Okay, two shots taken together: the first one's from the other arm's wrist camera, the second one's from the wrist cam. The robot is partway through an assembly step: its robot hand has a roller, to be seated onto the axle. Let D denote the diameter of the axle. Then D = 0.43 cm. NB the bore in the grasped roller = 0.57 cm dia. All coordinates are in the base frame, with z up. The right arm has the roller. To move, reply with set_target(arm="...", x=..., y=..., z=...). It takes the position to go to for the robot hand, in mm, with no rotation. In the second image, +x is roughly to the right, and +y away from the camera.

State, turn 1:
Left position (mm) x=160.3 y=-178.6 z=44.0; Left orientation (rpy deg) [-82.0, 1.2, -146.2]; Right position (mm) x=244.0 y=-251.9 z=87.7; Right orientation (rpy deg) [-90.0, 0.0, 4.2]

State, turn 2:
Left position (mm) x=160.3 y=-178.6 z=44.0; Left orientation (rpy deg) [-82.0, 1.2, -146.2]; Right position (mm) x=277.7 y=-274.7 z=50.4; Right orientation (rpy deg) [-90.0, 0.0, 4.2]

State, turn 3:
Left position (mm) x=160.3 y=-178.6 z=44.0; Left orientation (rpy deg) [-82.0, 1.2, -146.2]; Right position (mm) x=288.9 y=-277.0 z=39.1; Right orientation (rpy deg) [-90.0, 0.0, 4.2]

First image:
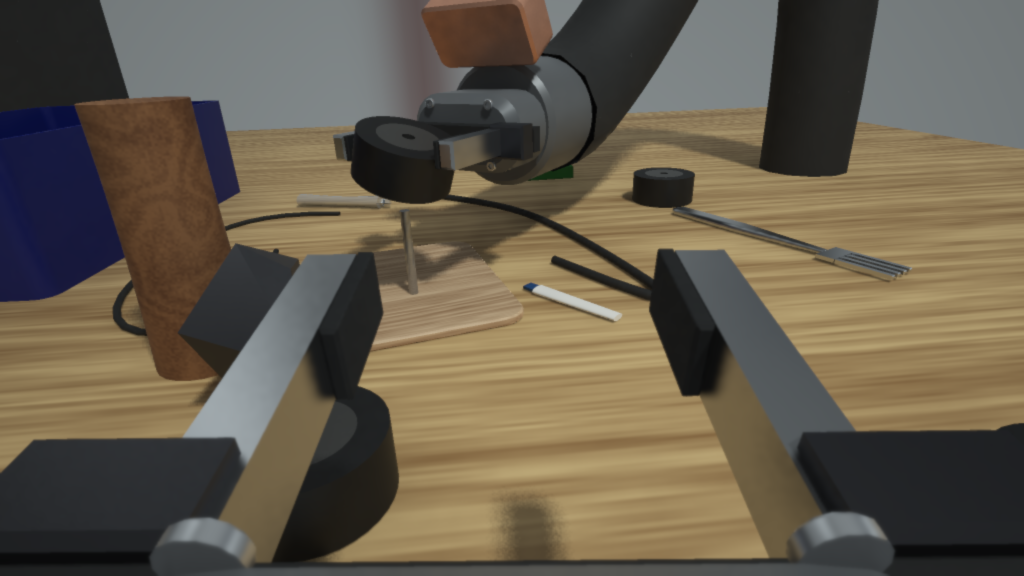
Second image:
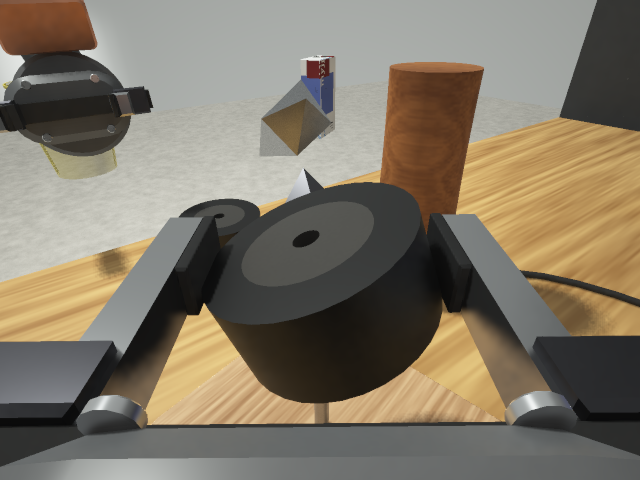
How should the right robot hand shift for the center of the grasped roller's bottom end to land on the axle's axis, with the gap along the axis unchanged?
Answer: set_target(arm="right", x=283.9, y=-271.8, z=39.1)
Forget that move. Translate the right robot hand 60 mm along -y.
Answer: set_target(arm="right", x=288.9, y=-337.0, z=39.1)
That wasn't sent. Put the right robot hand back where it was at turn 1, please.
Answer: set_target(arm="right", x=244.0, y=-251.9, z=87.7)
